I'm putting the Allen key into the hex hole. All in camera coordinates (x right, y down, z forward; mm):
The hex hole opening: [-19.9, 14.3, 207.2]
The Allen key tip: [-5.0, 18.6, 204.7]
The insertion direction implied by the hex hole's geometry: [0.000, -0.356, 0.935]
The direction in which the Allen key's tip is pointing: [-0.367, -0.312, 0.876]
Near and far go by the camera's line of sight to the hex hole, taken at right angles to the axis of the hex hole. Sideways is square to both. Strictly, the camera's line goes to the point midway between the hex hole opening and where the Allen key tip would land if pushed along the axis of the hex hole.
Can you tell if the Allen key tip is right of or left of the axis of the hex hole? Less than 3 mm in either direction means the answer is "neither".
right
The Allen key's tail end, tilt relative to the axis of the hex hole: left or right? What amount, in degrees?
21° right
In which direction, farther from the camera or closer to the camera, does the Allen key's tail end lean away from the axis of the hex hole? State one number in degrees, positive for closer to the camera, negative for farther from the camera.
4
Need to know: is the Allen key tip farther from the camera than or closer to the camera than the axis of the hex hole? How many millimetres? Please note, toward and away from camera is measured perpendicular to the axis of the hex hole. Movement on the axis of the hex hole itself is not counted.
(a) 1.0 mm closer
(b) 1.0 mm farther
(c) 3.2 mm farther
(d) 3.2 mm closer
b
